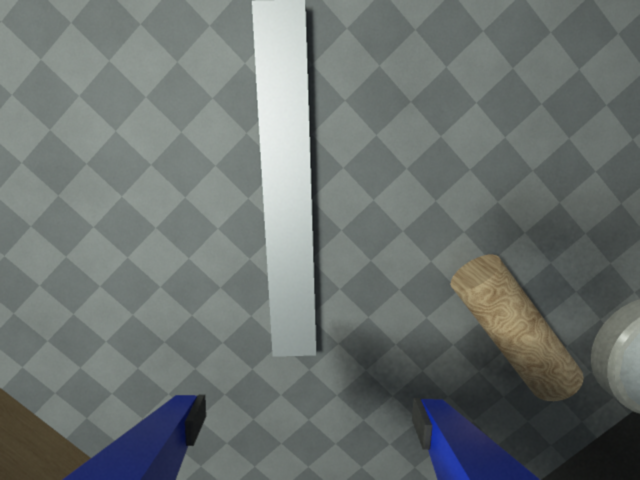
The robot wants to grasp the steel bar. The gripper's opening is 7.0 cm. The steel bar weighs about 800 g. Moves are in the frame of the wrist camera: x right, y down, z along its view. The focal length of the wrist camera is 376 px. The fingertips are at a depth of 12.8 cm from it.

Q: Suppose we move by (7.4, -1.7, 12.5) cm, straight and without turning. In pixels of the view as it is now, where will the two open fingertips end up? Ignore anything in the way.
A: (372, 298) and (476, 300)

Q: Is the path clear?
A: No.

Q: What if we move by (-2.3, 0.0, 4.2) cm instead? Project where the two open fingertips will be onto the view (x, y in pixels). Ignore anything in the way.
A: (184, 363) and (339, 366)

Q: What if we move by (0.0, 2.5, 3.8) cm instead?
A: (232, 424) and (391, 426)
